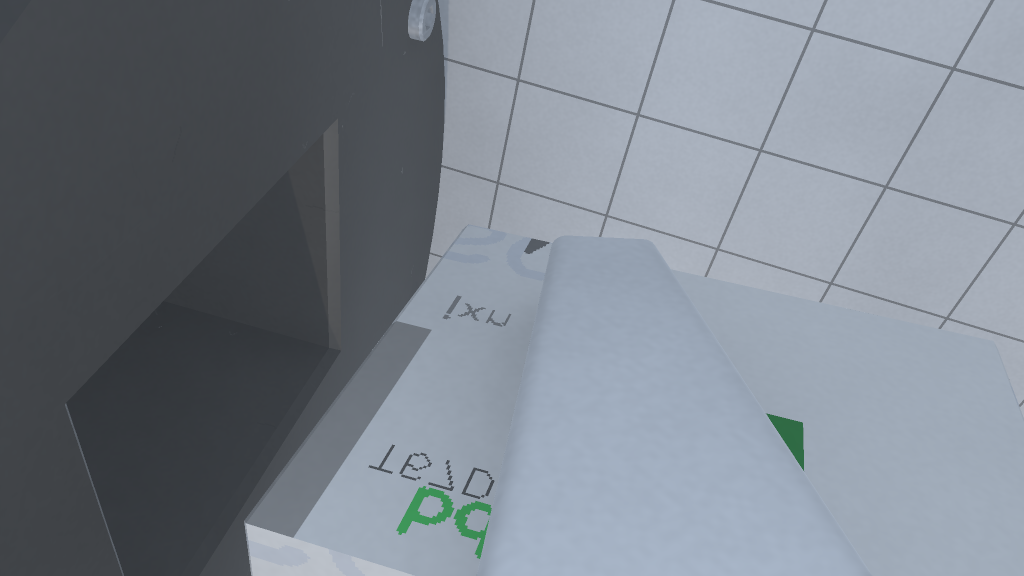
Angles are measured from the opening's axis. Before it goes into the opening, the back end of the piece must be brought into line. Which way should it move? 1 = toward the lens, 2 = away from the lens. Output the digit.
2
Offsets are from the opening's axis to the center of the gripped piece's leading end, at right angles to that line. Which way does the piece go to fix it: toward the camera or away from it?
Away from the camera, 8.1 mm.
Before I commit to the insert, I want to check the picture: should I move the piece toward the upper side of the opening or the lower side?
Move it toward the upper side in the picture.
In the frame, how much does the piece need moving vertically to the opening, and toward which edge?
6.9 mm, toward the top edge
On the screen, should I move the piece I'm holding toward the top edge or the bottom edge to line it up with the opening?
top
